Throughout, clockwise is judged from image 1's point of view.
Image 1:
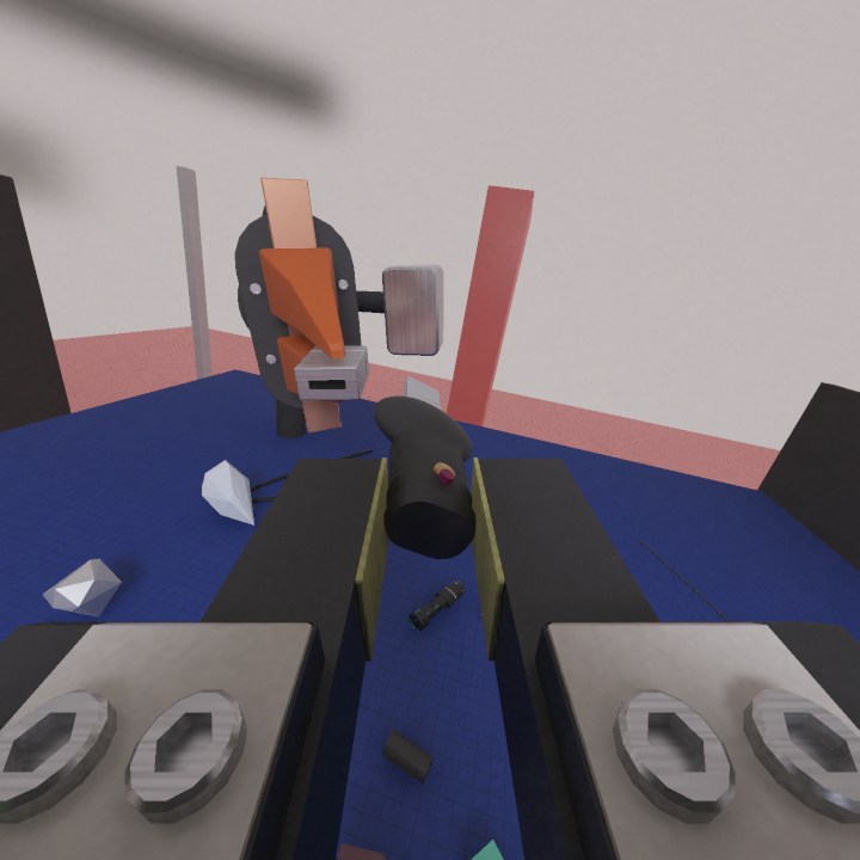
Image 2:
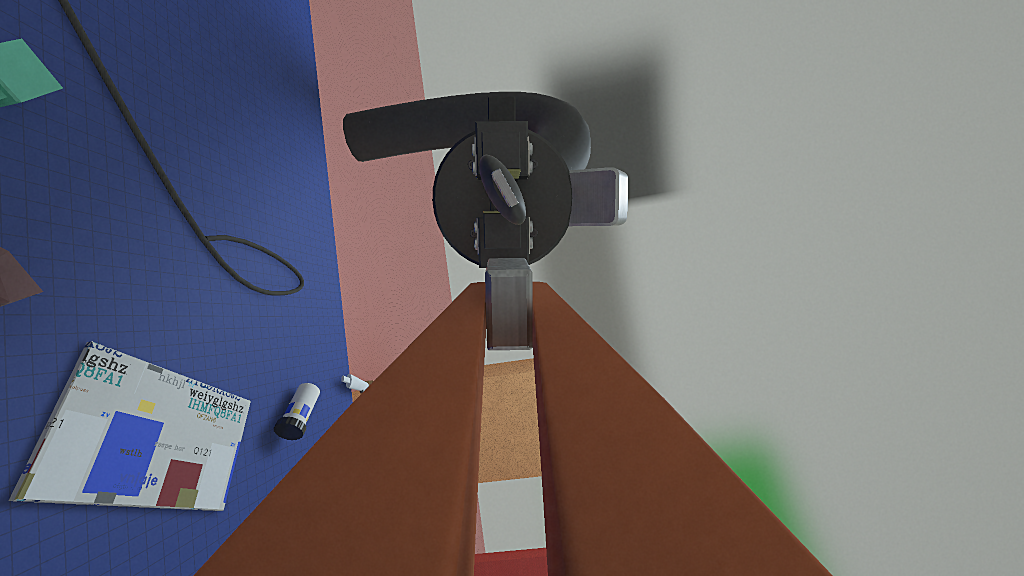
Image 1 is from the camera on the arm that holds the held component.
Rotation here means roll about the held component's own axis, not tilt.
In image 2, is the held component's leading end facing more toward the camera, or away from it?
Toward

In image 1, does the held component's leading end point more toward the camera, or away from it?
Away

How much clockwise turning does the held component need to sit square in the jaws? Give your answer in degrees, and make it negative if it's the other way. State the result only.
-29.1

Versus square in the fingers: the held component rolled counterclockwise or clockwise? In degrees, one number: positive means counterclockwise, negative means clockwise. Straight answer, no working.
-29.1
